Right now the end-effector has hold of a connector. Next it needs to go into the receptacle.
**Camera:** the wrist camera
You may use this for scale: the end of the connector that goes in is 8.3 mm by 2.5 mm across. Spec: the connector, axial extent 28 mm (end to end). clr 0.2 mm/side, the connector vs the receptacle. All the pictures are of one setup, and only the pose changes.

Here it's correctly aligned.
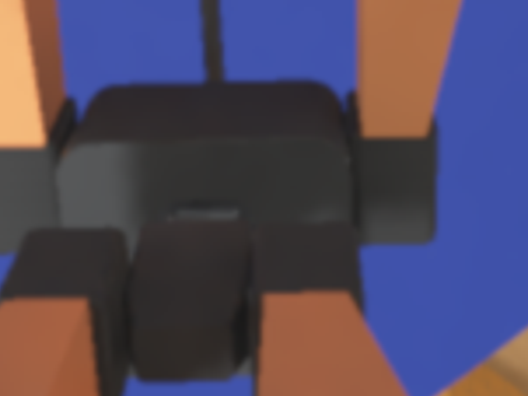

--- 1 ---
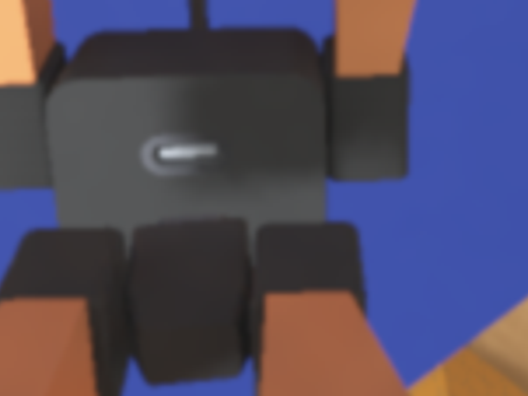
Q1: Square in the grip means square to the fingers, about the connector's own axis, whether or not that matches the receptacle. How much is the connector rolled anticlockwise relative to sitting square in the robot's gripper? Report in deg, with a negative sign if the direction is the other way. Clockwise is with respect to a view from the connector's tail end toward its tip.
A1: 2
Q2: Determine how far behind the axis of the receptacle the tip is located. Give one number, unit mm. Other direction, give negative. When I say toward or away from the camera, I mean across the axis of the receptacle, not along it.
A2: 4
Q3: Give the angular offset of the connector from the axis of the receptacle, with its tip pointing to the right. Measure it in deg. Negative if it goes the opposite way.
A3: -4
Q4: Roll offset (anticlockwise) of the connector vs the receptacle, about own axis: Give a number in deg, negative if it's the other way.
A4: 2
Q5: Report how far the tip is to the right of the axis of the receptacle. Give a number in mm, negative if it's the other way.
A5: 2
